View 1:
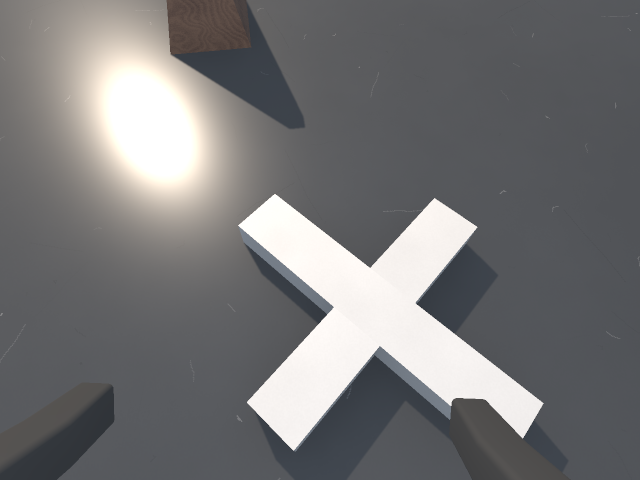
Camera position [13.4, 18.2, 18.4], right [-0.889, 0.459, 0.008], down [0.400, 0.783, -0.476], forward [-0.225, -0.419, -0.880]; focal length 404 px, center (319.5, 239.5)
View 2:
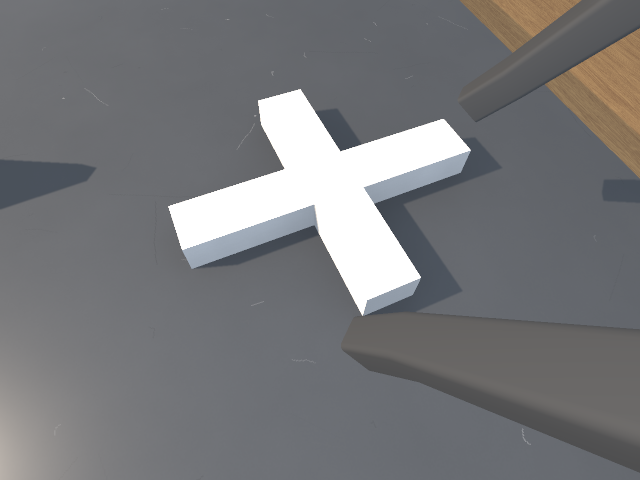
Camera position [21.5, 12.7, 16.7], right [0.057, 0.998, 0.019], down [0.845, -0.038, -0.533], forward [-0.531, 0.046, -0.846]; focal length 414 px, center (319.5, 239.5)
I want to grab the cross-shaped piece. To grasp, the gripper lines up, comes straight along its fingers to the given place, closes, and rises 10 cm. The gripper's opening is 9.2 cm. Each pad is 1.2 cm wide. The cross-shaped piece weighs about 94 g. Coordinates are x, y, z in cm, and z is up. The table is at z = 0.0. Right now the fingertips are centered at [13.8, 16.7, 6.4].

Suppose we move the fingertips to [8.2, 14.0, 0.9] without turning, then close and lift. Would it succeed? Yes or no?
Yes

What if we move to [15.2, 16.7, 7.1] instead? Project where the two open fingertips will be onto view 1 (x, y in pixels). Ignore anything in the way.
[47, 428] and [412, 443]
